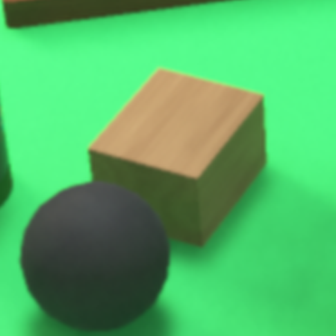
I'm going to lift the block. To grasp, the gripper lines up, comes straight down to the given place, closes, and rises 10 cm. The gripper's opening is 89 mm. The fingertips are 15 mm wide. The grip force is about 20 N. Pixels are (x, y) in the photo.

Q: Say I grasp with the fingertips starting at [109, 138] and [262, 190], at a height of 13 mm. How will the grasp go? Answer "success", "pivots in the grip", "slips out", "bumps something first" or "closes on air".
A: success
